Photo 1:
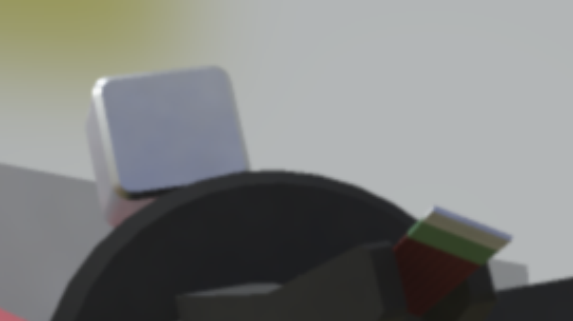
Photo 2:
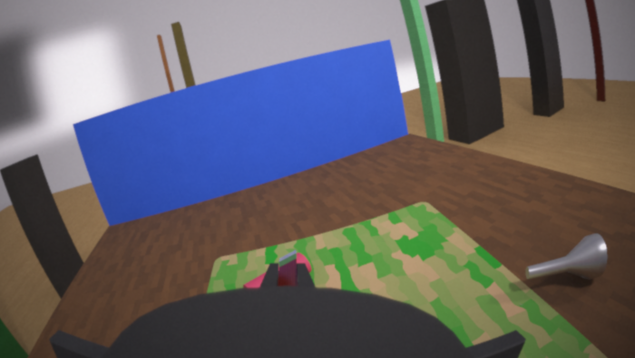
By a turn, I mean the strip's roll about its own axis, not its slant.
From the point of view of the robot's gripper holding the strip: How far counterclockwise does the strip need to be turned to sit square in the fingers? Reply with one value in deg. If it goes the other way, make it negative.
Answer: -31
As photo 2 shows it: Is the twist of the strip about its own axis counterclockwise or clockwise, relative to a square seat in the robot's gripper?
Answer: counterclockwise
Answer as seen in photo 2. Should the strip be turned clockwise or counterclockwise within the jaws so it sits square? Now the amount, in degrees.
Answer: clockwise, 31°
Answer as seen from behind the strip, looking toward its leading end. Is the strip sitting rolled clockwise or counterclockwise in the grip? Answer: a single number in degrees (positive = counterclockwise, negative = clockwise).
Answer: 31
